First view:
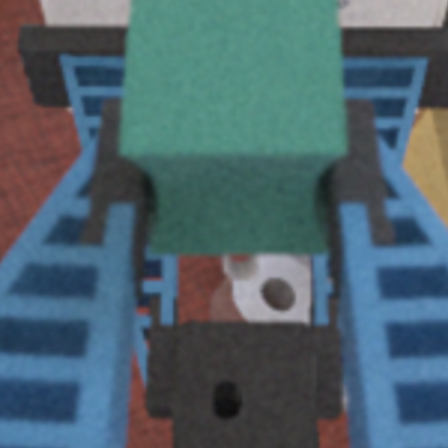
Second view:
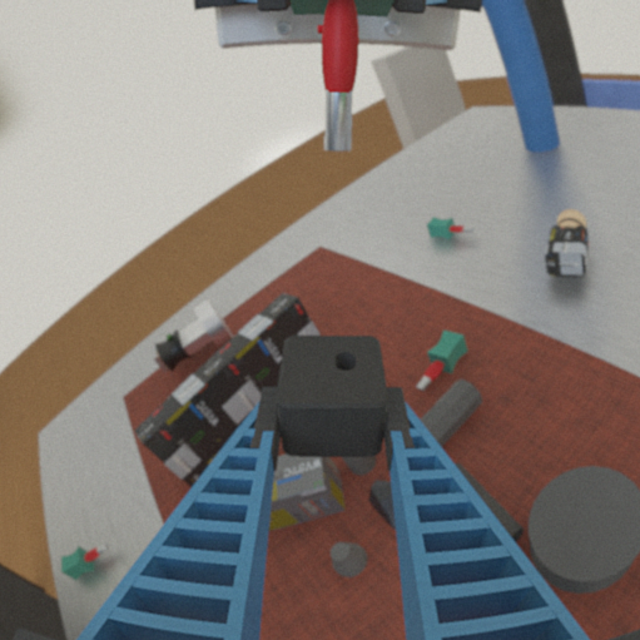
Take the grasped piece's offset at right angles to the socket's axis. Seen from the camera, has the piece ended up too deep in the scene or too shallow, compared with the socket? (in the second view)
Too shallow

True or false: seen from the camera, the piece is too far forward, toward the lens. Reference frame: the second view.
True

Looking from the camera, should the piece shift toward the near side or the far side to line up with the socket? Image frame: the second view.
Far side

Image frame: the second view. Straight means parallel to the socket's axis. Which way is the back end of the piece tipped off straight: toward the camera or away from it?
The back end is tipped away from the camera.

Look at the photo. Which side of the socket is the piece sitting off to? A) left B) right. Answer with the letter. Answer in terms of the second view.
A

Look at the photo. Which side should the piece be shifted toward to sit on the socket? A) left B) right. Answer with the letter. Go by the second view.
B
